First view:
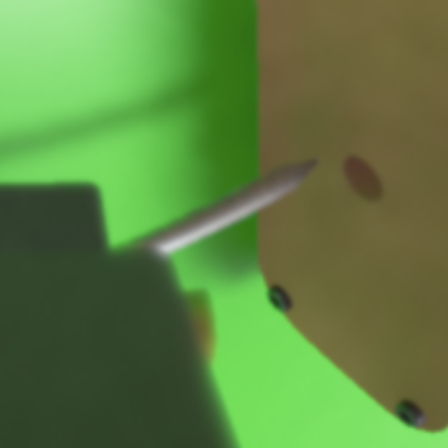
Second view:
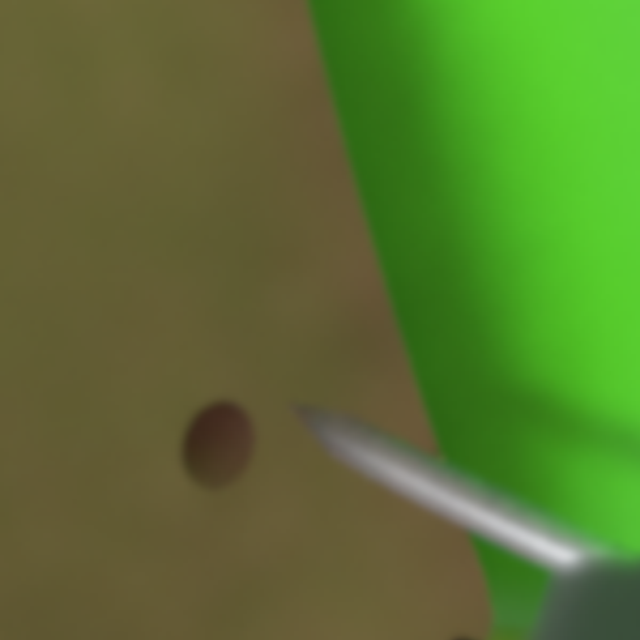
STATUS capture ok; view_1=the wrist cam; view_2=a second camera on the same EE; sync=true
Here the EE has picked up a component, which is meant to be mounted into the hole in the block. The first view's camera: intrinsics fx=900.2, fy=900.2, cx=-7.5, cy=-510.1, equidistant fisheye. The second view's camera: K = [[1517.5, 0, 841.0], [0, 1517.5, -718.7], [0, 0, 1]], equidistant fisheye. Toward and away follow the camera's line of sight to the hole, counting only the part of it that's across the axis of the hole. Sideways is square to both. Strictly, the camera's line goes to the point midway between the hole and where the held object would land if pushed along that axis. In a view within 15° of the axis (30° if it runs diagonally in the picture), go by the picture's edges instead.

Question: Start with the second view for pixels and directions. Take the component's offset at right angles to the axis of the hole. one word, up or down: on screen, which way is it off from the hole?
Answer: up

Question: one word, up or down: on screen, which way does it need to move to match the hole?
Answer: down

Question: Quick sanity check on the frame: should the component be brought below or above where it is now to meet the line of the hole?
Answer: Below

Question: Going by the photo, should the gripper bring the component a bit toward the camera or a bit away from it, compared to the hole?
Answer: A bit toward the camera, 3.2 mm.

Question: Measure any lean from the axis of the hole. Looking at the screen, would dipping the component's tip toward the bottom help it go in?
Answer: Yes
